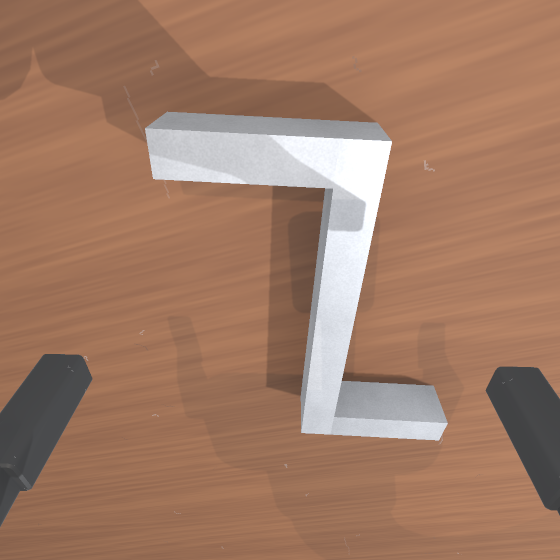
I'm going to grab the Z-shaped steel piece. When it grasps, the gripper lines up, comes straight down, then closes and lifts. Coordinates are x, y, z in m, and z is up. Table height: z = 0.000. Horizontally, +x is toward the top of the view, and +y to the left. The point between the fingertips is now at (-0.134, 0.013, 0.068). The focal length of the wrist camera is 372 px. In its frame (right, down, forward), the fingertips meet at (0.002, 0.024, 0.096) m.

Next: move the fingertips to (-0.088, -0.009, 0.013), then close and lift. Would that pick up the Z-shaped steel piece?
No.
